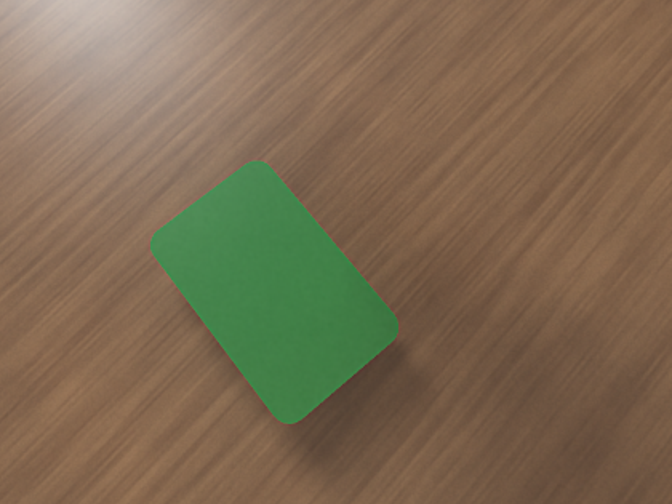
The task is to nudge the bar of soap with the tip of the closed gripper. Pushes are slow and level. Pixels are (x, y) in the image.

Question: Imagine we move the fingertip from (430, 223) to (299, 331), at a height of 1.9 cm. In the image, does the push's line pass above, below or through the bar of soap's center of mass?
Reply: Below it

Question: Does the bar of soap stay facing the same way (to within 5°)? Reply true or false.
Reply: false
